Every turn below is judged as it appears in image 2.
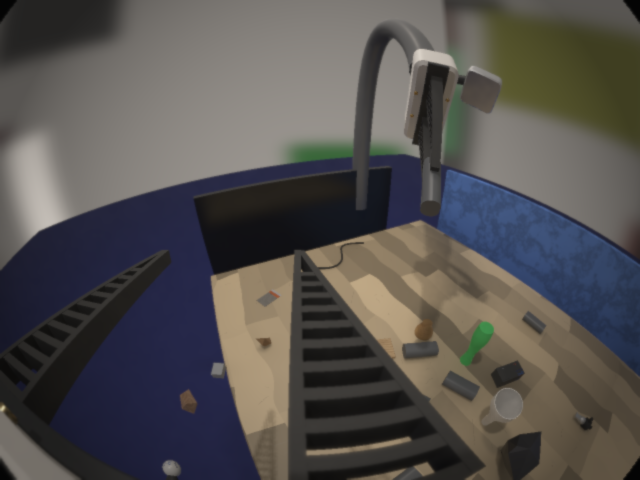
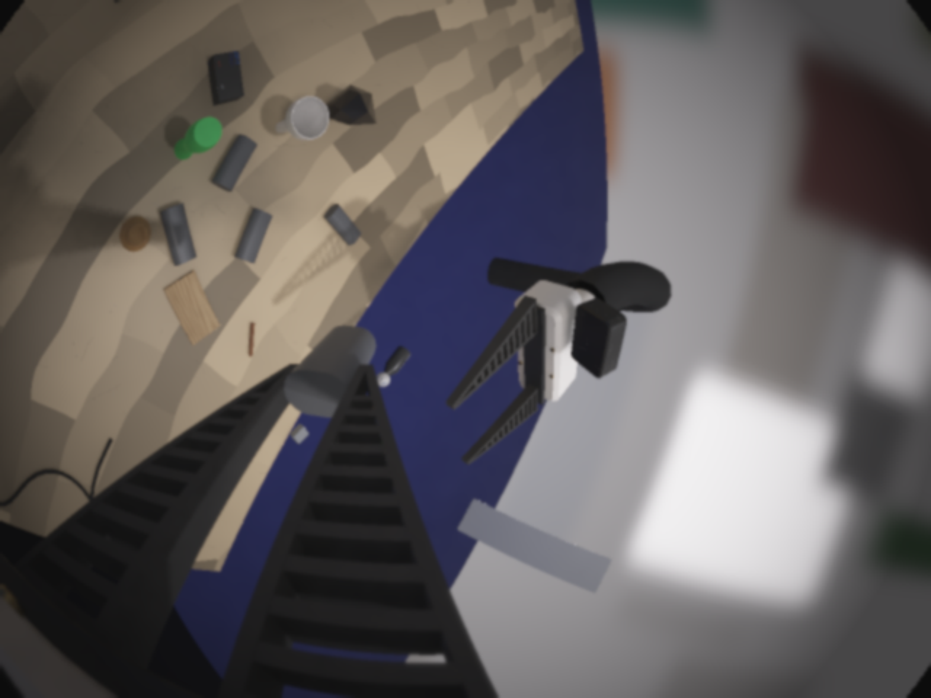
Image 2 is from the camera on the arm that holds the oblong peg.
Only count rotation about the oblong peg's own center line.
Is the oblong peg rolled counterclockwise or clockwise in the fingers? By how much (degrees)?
Clockwise, 7 degrees

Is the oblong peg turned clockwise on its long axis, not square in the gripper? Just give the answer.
Yes
